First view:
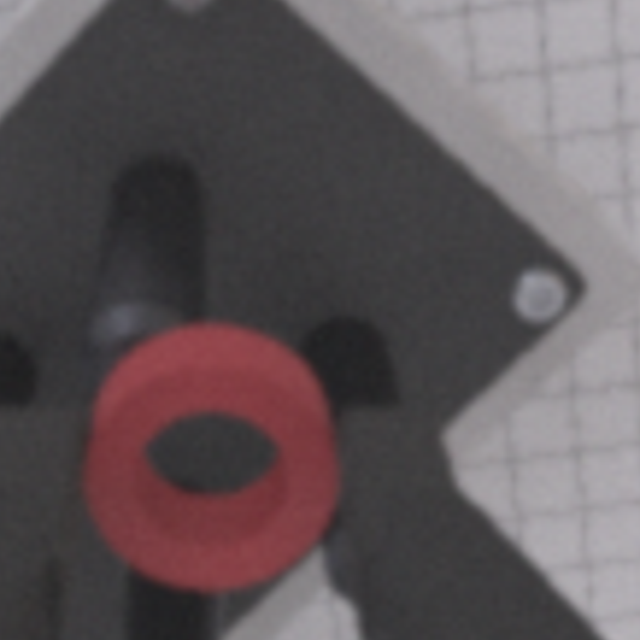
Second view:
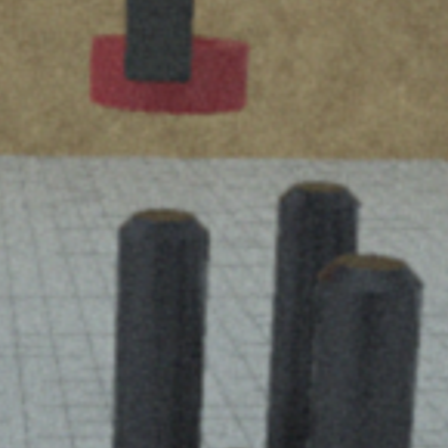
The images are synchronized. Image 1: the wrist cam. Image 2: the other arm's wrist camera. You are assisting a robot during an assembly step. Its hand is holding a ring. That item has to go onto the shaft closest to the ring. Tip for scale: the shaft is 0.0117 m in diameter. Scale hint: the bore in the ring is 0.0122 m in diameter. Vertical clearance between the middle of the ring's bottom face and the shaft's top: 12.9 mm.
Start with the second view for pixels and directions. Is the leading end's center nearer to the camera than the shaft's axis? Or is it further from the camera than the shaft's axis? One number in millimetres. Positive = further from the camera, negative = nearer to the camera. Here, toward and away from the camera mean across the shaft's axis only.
+6.6
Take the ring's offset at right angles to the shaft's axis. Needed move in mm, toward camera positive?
6.6 mm
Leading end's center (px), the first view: (211, 433)
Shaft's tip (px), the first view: (140, 370)
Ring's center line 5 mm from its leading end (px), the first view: (211, 462)
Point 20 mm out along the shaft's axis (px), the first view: (129, 476)
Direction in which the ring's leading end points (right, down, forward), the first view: [0.00, -0.33, 0.95]
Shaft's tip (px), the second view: (164, 214)
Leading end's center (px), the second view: (167, 103)
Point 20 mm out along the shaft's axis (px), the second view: (169, 52)
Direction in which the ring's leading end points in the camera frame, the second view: [-0.04, 0.97, 0.24]
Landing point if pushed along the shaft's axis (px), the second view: (164, 204)
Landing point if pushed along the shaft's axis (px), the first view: (211, 368)
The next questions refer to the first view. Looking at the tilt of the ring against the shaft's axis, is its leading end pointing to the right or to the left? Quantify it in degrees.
0 degrees
